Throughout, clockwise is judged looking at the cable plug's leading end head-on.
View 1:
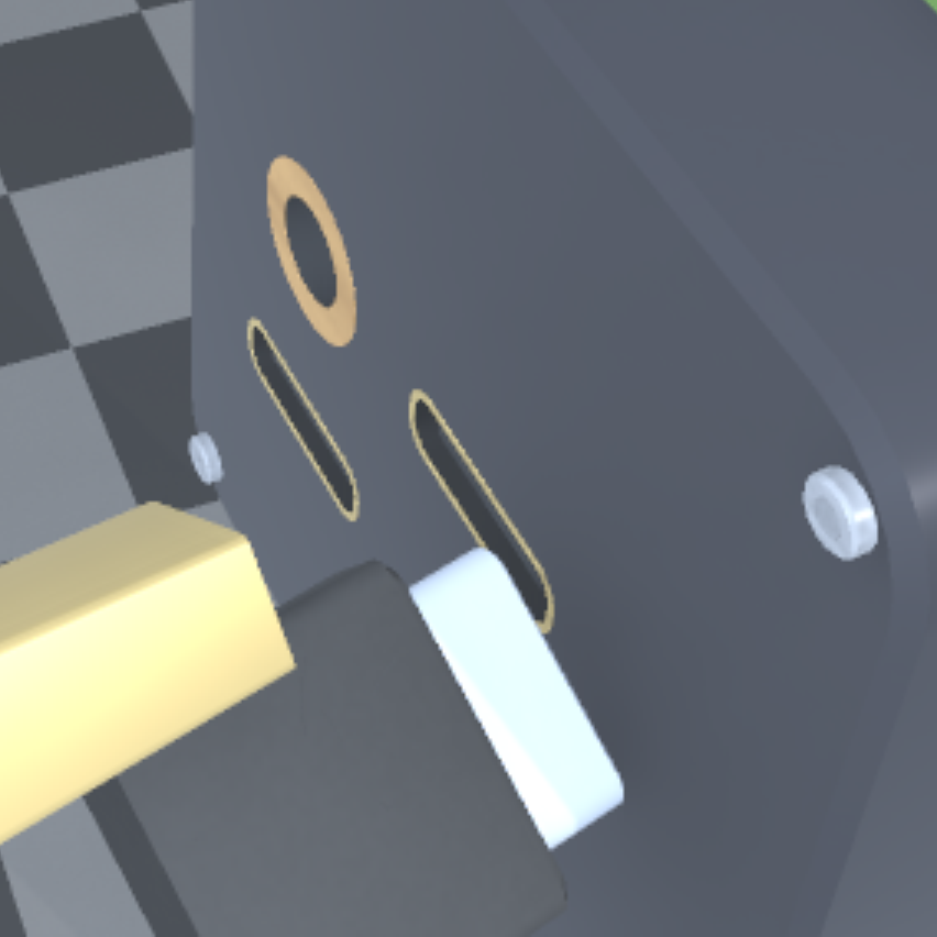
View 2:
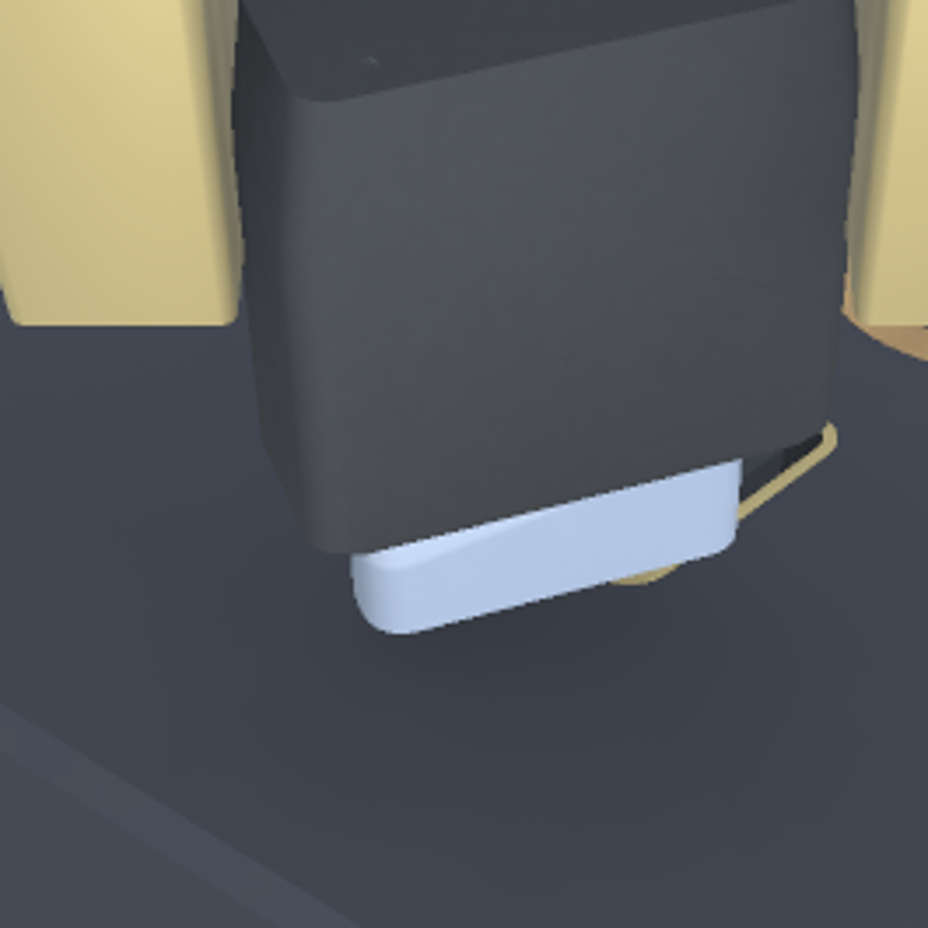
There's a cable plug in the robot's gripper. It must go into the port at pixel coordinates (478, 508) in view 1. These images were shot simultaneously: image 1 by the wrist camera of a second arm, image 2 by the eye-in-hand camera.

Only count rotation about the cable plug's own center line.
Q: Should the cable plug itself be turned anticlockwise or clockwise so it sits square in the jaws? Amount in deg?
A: Anticlockwise, 20°
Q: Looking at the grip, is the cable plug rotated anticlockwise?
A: No
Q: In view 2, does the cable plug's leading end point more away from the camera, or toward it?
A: Away
